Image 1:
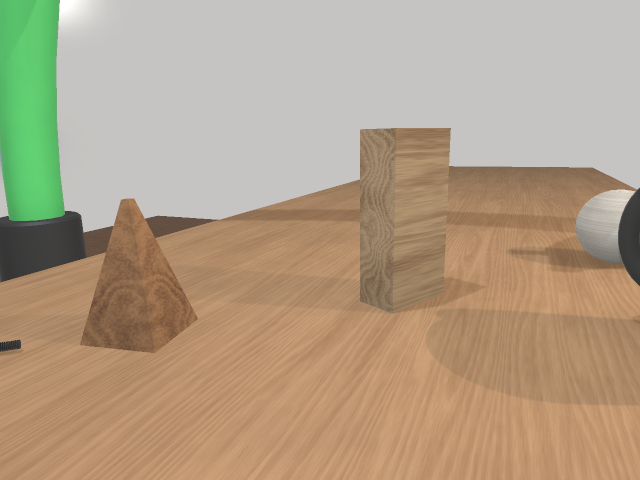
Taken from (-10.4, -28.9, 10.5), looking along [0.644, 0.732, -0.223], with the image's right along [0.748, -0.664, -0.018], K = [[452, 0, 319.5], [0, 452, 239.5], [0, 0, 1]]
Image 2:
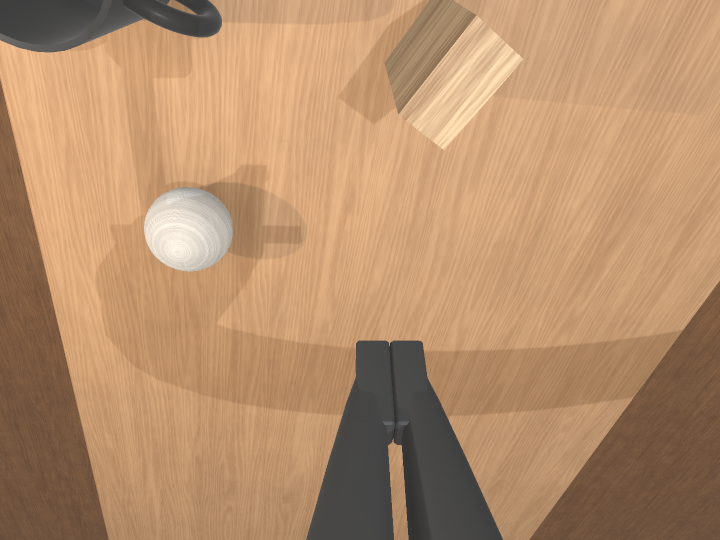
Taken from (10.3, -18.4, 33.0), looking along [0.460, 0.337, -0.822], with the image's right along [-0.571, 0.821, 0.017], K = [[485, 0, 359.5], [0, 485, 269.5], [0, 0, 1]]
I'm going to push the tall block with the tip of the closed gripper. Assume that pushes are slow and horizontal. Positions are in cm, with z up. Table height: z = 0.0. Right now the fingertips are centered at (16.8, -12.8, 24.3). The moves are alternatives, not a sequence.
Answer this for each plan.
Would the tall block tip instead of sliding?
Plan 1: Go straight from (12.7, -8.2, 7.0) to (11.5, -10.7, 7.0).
Yes.
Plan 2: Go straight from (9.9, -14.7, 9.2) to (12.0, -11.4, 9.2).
Yes.
